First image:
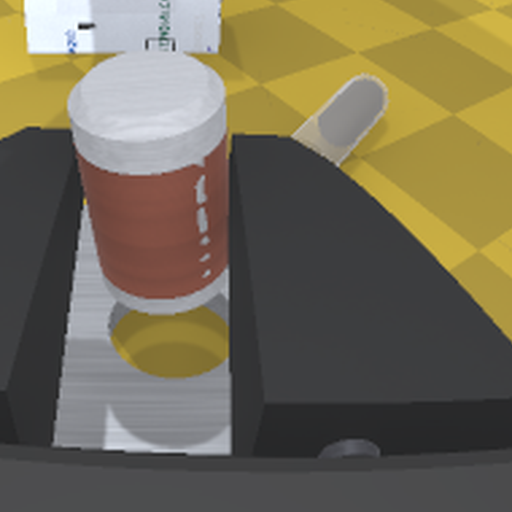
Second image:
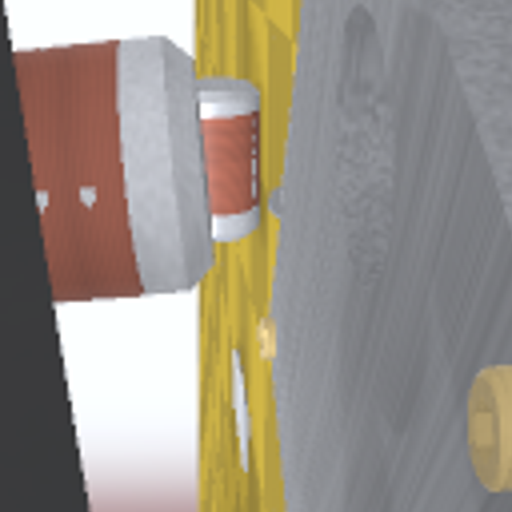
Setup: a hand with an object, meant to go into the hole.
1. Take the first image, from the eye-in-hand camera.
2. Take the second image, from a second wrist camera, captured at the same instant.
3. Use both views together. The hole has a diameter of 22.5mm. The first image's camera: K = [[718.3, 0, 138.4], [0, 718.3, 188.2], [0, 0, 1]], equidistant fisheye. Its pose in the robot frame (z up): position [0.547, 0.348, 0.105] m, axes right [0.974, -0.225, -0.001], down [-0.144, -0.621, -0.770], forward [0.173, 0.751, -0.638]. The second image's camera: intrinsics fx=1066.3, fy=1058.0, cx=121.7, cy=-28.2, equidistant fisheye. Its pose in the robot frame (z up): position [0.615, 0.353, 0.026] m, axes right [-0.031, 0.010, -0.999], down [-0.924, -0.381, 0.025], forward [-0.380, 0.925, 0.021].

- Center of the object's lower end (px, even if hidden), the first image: (167, 273)
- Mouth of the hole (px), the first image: (174, 325)
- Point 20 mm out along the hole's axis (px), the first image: (178, 240)
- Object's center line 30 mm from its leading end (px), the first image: (148, 117)
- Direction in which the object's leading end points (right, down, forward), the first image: [0.11, 0.76, 0.64]
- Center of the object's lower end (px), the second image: (203, 160)
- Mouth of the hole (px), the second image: (361, 146)
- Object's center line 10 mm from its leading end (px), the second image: (78, 173)
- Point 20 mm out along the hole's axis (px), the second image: (104, 155)
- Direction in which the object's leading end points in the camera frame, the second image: [0.99, -0.12, -0.08]
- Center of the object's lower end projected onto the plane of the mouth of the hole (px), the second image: (357, 154)
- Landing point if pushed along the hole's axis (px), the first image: (165, 322)

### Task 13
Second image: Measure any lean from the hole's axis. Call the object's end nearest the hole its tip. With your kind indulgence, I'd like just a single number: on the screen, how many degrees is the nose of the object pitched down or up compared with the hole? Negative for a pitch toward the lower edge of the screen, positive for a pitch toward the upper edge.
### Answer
+4.6°

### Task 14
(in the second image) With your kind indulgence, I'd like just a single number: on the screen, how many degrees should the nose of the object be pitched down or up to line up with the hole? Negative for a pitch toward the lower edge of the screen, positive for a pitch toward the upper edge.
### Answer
-4.6°

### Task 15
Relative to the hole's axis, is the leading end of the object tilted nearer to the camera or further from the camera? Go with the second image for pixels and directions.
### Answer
Nearer

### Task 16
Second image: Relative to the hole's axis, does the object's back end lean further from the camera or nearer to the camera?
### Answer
Further

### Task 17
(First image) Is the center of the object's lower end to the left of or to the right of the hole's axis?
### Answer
Left

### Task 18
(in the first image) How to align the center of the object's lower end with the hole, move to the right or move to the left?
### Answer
Right
